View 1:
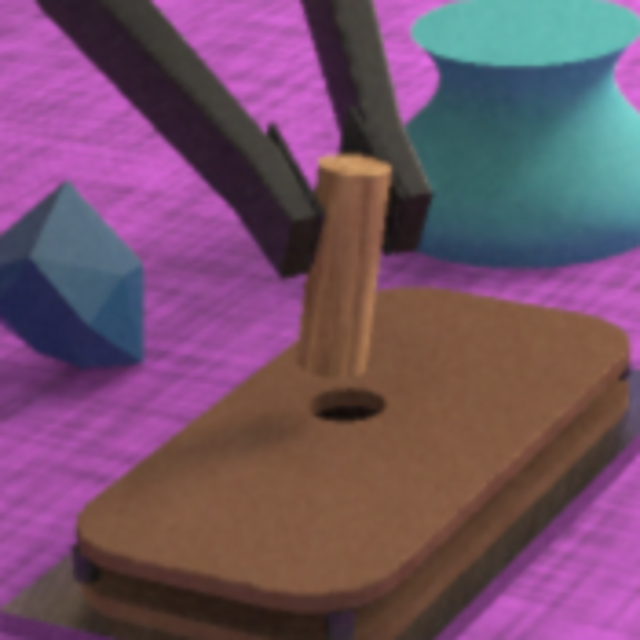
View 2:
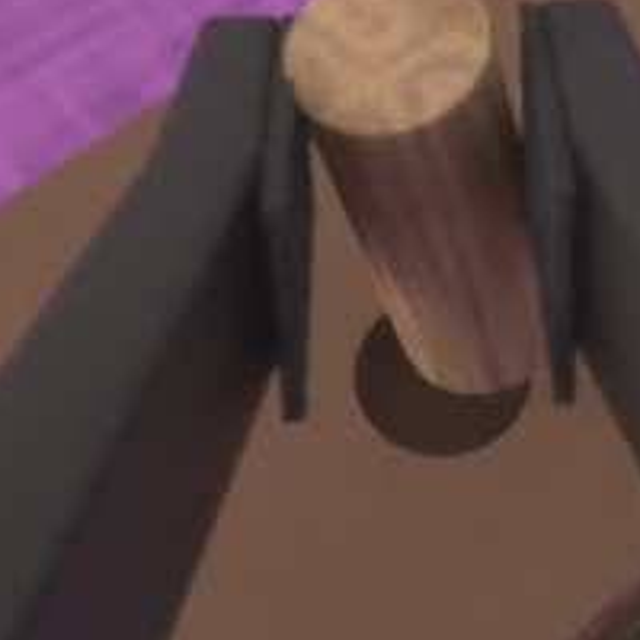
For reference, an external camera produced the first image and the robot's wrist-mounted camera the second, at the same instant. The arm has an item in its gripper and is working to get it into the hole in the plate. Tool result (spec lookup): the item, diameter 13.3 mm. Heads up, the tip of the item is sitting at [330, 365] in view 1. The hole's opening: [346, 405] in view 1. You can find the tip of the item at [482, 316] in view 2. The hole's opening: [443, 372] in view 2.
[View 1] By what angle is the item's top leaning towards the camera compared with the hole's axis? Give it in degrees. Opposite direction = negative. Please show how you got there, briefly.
Lower end at [330, 365]
30 mm back along its center line: [348, 210]
If it were straight, that would be at [326, 214]
The difference has a component of 4.7 px farther from the camera
At about 2.01 px/mm, that's 4.7 / 2.01 = 2.3 mm
Its top leans asin(2.3 / 30) = 4° that way, so its lower end points closer to the camera
So: -4
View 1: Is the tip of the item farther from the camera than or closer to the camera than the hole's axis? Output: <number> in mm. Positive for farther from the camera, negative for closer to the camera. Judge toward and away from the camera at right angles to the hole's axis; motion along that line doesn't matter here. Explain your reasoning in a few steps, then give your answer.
View 1: lower end at [330, 365], hole at [346, 405]
View 2: lower end at [482, 316], hole at [443, 372]
Let g be the gap along the axis, d the offset away from view 1's camera, and s the offset to the right in view 1
s ≈ -2.9 mm
In view 1 it looks 7.5 mm out along the axis: 0.91 g + 0.42 d = 7.5
In view 2 it looks 4.2 mm out along the axis: 0.44 g - 0.82 d + 0.36 s = 4.2
Solving: g = 9.0 mm, d = -1.6 mm
So: -1.6
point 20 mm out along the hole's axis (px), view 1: [344, 307]
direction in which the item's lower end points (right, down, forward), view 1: [-0.08, 0.88, 0.46]
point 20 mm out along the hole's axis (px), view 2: [439, 252]
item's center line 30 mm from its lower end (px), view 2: [412, 117]
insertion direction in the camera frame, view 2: [-0.03, 0.62, 0.79]
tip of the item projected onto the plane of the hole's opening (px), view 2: [482, 367]
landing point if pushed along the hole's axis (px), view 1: [331, 409]
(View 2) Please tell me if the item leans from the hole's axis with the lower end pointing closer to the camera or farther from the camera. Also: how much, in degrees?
farther, 1°
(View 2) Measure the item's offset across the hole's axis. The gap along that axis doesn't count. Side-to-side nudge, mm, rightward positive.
-3.3 mm
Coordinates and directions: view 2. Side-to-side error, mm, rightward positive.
3.3 mm
